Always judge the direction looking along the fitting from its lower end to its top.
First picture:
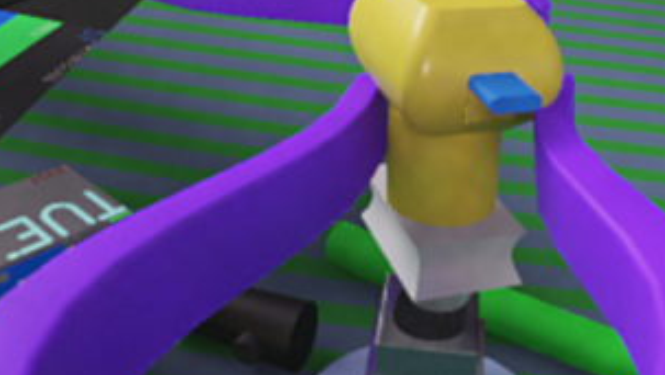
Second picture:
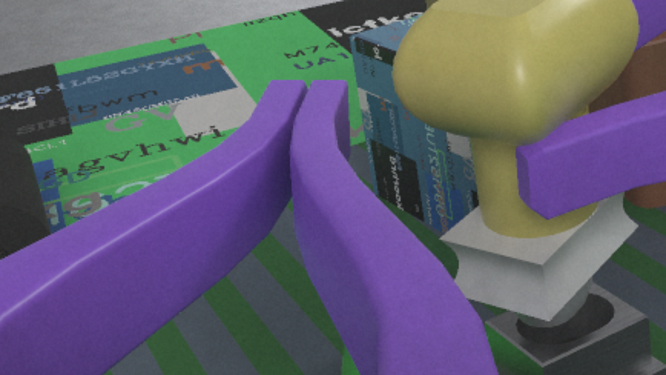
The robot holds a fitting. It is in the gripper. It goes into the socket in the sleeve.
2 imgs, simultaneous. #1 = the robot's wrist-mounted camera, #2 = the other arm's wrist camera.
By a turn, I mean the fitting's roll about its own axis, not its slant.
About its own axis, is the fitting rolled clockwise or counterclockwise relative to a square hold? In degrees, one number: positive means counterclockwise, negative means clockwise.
-30

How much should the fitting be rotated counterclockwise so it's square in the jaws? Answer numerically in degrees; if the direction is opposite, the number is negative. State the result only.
30

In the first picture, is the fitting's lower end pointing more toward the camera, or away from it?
away
